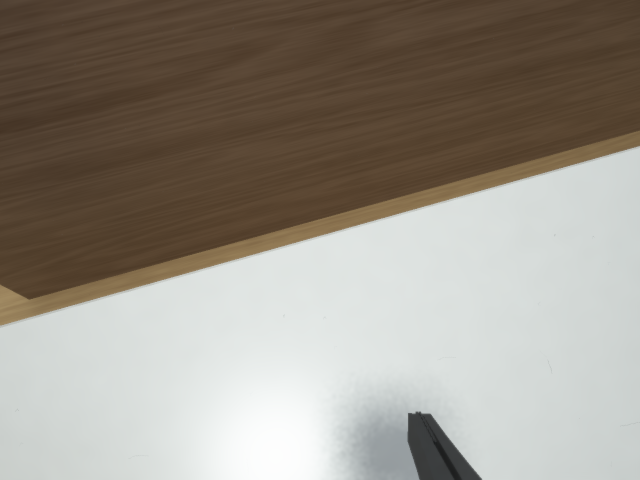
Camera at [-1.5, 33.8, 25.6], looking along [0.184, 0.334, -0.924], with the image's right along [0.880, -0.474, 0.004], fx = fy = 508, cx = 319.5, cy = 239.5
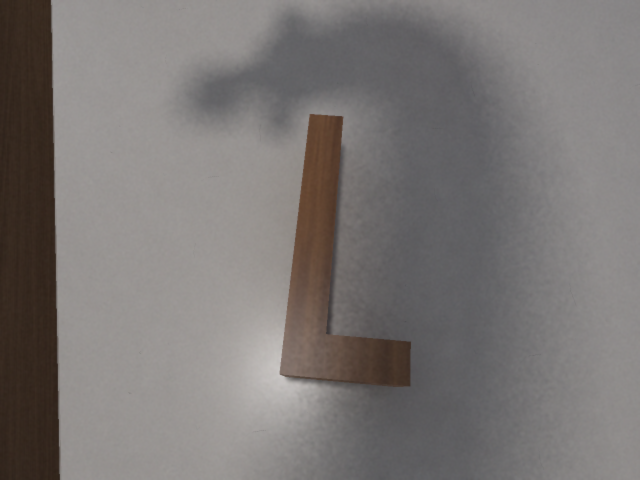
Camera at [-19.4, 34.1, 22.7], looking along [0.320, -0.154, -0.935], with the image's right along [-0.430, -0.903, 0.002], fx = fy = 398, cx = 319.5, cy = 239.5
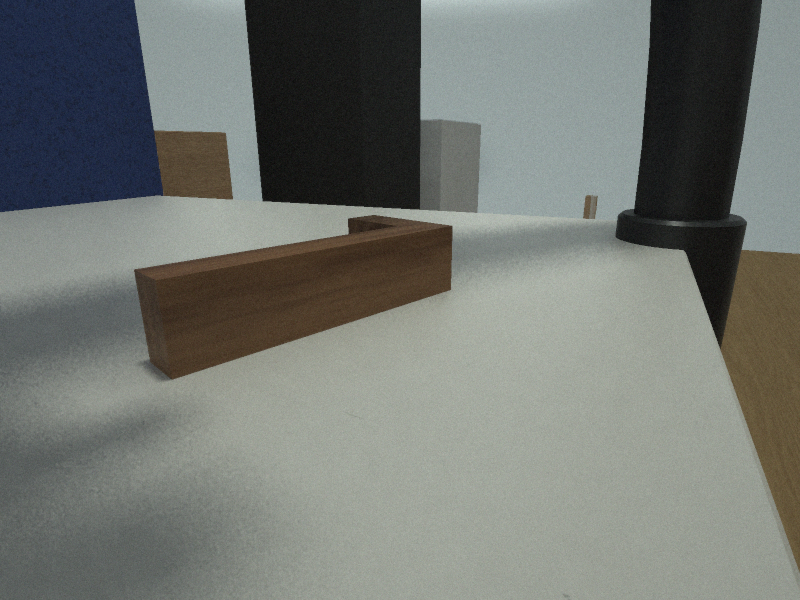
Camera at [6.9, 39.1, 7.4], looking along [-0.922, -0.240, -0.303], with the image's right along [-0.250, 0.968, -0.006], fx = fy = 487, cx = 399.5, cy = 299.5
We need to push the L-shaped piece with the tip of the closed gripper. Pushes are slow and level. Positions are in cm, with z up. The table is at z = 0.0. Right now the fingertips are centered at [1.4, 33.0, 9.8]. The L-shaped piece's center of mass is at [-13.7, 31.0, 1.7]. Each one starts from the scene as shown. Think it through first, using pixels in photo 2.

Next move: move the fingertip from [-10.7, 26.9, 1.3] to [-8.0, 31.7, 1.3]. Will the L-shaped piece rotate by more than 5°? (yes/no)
Center of mass: [325, 265]
Path: [365, 196] to [274, 189]
Looking along the push, its line passes 4.6 cm right of the center of mass.
Pushing on the right turns it counterclockwise.
Answer: yes

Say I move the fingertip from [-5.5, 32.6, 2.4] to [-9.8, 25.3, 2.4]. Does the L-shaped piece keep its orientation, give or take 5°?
Center of mass: [325, 265]
Path: [242, 153] to [383, 164]
Looking along the push, its line passes 6.3 cm left of the center of mass.
Pushing on the left turns it clockwise.
Answer: No
